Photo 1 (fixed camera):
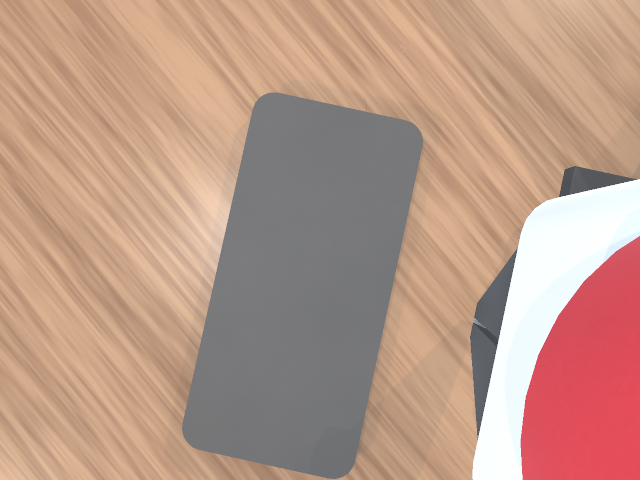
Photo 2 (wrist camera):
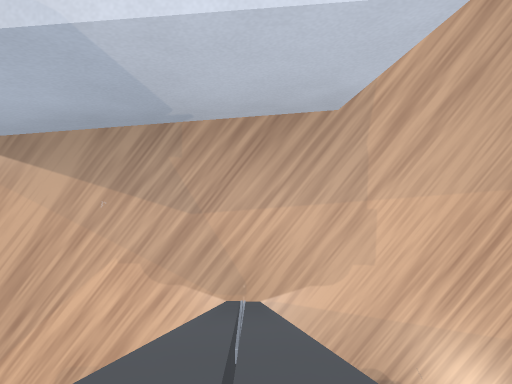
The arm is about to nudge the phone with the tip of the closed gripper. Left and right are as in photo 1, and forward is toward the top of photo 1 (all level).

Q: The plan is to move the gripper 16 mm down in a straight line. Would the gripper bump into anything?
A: Yes.
